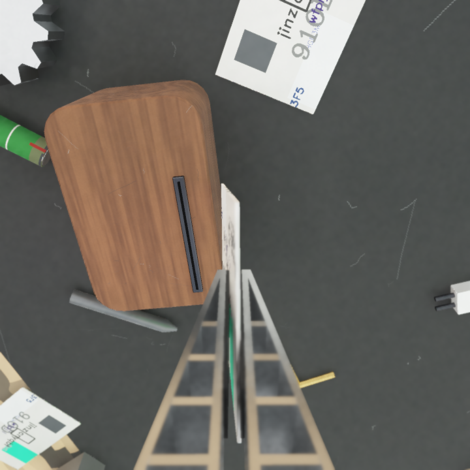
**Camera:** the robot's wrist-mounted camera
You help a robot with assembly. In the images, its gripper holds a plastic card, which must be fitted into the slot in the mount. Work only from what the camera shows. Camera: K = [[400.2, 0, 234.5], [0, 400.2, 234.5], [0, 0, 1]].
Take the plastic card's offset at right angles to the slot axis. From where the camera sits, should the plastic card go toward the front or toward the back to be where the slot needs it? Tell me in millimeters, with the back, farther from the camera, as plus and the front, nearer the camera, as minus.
+3.1 mm

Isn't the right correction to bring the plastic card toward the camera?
No

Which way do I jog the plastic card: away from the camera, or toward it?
away

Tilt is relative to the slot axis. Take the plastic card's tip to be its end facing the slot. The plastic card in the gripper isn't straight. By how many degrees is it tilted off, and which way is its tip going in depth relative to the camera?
17.5°, tip away from the camera

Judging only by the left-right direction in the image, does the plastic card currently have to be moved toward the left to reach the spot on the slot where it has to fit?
Yes

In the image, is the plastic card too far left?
No

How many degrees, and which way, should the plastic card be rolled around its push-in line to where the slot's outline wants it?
5.9° counterclockwise.
